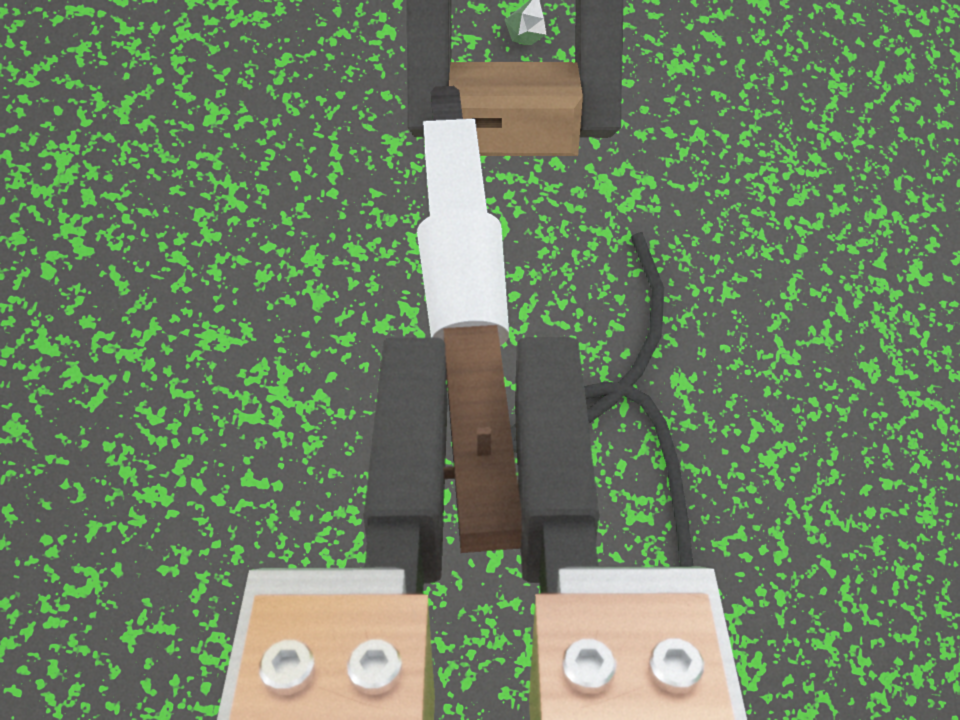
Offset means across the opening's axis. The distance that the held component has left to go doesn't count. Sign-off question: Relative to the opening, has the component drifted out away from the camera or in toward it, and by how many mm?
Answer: In toward the camera, 9.8 mm
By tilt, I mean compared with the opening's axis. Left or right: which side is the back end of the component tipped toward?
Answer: Right
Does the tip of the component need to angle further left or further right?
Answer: Further right
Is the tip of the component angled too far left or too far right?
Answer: Too far left
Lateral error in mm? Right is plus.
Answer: -8.2 mm
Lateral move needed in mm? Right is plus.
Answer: 8.2 mm
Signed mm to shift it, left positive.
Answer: -8.2 mm
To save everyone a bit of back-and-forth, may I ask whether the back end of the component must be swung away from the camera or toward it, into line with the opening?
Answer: Toward
